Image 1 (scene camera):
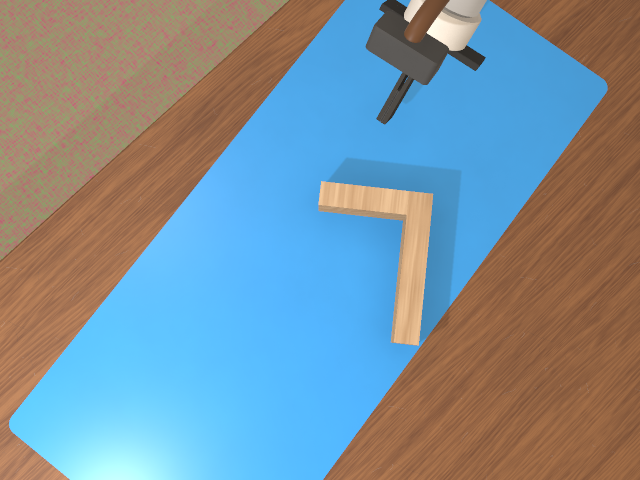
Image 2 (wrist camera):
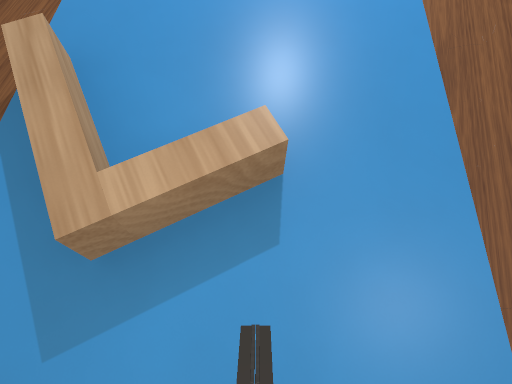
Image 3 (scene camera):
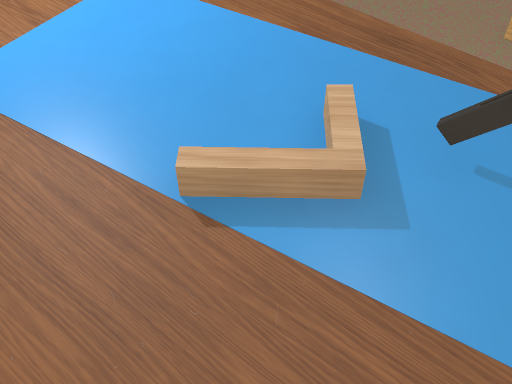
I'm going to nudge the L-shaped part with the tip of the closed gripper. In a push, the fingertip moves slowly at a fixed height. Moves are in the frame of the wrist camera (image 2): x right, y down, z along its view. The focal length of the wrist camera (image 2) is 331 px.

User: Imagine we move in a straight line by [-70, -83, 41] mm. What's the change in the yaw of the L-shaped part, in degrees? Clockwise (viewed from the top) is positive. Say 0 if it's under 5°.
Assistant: 0
